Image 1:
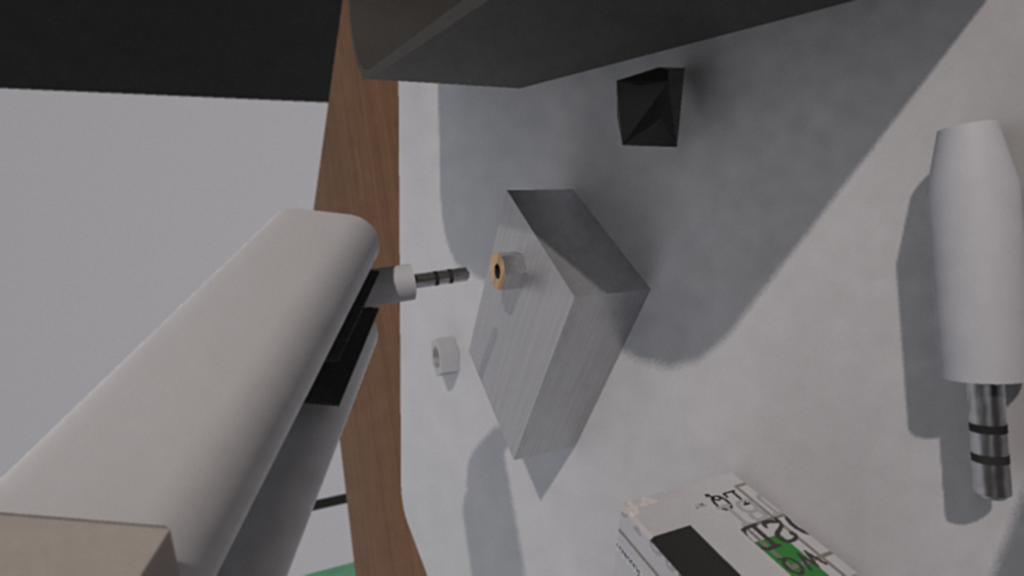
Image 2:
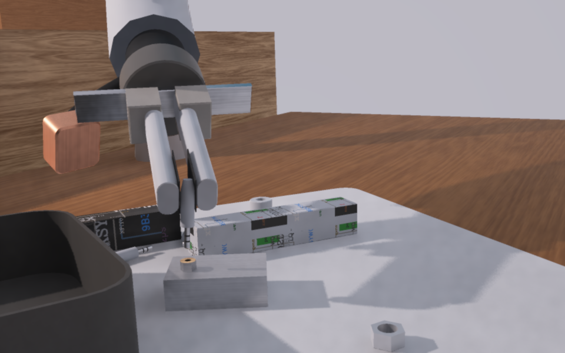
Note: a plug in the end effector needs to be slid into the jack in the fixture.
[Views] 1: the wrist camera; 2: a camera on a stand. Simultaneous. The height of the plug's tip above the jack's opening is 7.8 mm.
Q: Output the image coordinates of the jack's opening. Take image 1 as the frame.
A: (497, 271)
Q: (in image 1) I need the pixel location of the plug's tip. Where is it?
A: (468, 273)
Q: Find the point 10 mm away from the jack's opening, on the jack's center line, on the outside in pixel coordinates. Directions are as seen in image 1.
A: (459, 274)
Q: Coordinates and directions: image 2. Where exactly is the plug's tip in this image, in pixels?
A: (187, 248)
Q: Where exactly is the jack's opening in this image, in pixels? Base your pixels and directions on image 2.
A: (187, 260)
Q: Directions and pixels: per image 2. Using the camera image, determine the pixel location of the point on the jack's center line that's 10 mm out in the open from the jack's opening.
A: (186, 244)
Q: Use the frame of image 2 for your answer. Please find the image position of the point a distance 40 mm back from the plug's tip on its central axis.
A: (187, 184)
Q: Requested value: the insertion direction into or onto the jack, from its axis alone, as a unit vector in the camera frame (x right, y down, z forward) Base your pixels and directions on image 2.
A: [0.03, 0.98, 0.21]
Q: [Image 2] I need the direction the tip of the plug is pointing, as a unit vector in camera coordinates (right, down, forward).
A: [-0.04, 0.98, 0.19]
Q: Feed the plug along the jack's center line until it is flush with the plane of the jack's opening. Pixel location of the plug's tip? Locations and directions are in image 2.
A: (187, 260)
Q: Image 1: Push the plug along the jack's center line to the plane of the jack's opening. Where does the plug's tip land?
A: (497, 271)
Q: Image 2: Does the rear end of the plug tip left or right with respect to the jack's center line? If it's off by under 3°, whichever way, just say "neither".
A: right
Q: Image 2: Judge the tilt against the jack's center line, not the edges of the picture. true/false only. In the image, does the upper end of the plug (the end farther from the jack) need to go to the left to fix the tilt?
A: true
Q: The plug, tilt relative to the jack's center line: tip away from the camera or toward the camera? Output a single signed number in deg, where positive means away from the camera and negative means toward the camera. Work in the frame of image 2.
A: -1
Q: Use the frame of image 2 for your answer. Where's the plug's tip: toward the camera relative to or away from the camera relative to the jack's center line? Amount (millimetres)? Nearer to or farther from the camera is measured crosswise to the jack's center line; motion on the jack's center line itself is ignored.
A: 0 mm
